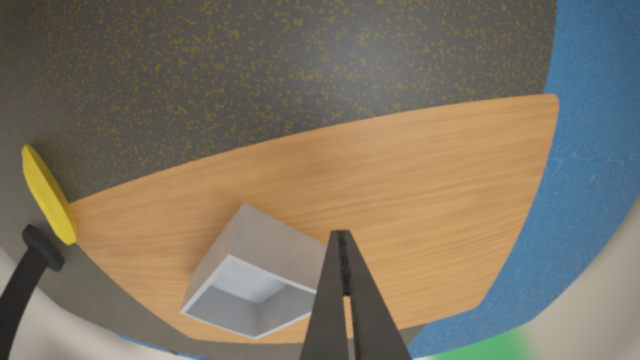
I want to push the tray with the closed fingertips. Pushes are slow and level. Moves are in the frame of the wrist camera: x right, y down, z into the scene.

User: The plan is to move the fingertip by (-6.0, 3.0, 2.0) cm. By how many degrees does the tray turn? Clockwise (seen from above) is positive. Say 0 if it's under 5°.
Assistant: -14

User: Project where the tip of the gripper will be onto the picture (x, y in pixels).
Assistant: (240, 270)

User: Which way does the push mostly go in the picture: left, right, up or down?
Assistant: left

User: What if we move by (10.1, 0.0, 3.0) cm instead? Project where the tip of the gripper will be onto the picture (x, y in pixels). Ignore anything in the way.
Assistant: (475, 217)

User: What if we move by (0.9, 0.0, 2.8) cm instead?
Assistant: (351, 222)

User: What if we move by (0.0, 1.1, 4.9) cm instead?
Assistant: (334, 233)

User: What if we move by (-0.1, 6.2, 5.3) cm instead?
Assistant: (331, 295)

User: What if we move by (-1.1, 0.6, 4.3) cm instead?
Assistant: (318, 228)
